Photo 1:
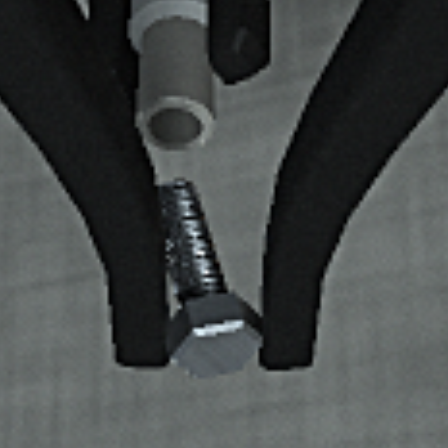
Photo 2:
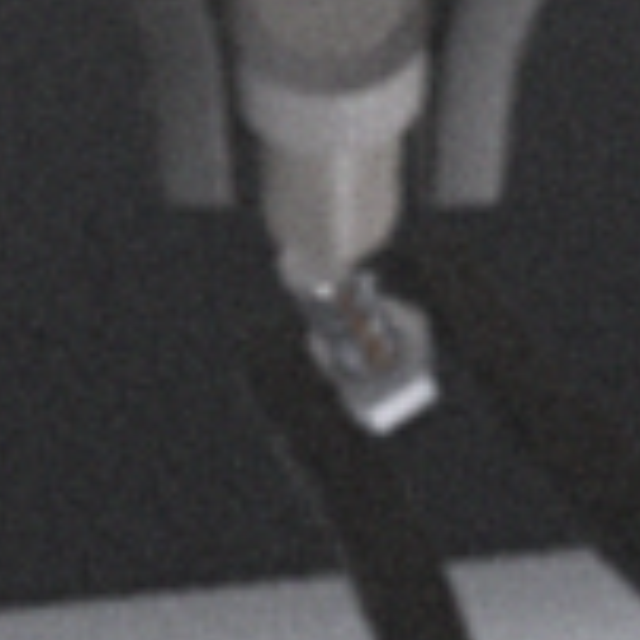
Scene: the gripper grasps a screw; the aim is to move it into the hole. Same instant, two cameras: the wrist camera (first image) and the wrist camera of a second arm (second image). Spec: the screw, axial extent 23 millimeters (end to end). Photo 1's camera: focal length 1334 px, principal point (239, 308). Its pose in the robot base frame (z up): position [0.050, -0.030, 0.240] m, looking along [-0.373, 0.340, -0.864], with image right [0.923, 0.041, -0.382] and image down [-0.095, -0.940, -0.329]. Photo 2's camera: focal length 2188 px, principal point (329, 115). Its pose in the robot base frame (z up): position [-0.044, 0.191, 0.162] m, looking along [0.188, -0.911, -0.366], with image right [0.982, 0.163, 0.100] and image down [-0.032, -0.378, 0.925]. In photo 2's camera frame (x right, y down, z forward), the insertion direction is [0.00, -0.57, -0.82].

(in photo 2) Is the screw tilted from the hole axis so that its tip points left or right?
Left
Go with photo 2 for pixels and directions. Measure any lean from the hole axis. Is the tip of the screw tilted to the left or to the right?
The tip is tilted to the left.
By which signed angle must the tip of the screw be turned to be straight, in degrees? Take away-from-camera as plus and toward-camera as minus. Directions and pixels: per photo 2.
+5.9°
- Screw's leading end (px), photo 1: (172, 195)
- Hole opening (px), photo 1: (175, 127)
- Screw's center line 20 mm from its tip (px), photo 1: (212, 330)
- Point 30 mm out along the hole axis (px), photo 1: (167, 332)
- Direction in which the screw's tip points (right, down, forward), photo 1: [-0.24, -0.78, 0.57]
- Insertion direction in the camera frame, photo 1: [0.00, -0.82, 0.57]
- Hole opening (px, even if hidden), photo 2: (329, 206)
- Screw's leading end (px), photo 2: (317, 257)
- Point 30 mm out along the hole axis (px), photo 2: (329, 402)
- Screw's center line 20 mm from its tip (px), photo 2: (372, 357)
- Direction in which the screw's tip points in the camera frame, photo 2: [-0.22, -0.47, -0.86]
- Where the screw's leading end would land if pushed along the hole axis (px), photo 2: (316, 189)
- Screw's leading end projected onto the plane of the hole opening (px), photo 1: (174, 136)
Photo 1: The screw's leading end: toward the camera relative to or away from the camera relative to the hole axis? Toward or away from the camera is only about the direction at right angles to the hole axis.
Away
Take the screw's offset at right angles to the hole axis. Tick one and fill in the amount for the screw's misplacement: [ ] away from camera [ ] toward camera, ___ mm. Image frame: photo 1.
Away from camera, 1.7 mm
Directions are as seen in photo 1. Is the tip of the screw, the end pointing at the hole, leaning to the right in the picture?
No
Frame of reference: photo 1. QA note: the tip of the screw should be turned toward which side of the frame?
Right
